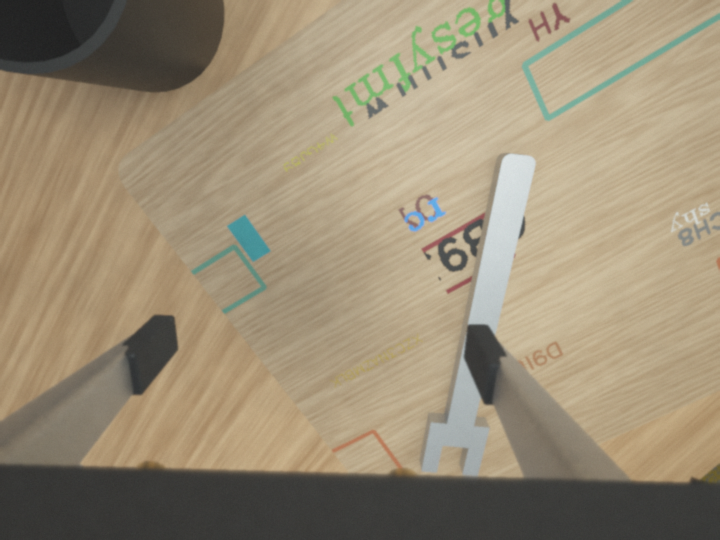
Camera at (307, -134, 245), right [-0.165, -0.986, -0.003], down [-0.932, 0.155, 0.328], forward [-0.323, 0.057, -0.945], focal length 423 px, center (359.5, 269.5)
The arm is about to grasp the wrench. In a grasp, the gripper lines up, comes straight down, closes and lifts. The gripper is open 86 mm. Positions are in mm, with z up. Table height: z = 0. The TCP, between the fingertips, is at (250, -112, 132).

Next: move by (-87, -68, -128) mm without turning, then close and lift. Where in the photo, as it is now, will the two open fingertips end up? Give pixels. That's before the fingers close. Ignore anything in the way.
(402, 343) and (536, 347)

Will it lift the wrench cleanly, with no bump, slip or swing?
Yes
